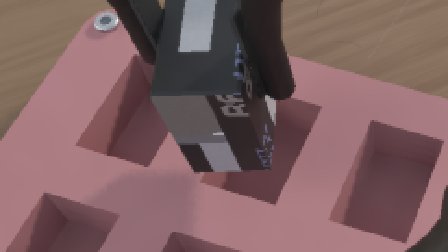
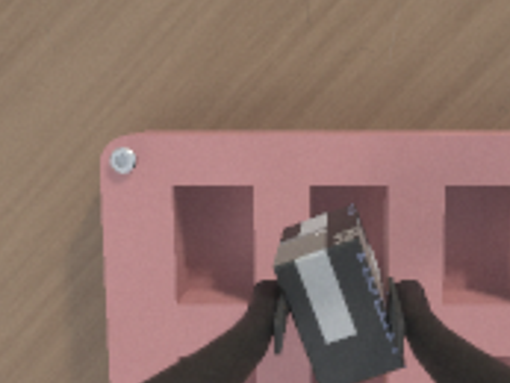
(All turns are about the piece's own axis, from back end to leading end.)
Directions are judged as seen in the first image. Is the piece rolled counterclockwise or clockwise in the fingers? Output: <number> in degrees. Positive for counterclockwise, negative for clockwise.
+20
